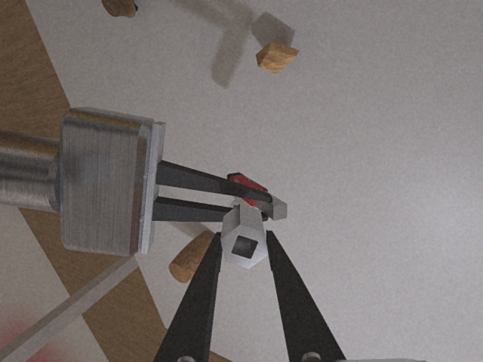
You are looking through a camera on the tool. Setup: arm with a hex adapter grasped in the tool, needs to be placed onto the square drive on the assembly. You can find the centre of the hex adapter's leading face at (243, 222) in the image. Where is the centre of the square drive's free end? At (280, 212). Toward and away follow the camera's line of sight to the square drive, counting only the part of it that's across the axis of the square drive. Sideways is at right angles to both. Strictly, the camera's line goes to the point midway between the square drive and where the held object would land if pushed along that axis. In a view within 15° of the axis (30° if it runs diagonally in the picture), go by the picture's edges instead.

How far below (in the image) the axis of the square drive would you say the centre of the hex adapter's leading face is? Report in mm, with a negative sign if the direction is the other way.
23

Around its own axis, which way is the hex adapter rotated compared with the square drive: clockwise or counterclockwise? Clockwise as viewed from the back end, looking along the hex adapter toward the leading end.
Clockwise

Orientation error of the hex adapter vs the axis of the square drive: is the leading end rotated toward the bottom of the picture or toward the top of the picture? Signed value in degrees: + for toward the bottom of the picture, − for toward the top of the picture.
-16.2

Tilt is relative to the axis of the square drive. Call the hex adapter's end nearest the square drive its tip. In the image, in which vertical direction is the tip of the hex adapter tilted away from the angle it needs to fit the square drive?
Up

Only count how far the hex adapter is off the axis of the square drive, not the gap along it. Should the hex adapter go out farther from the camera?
Yes

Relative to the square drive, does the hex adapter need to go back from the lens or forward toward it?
Back from the lens, 26 mm.

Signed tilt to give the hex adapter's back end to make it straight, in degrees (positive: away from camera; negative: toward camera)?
+17.9°

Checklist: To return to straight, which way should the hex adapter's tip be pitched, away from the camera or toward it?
The tip should be pitched 17.9° toward the camera.
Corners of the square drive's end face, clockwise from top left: (273, 206), (287, 203), (286, 217), (273, 221)
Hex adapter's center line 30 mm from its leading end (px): (244, 244)
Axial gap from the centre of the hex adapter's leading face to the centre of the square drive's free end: 6 mm
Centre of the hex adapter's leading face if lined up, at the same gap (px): (284, 215)
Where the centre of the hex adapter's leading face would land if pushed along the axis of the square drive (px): (240, 219)
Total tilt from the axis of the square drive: 23.9 degrees
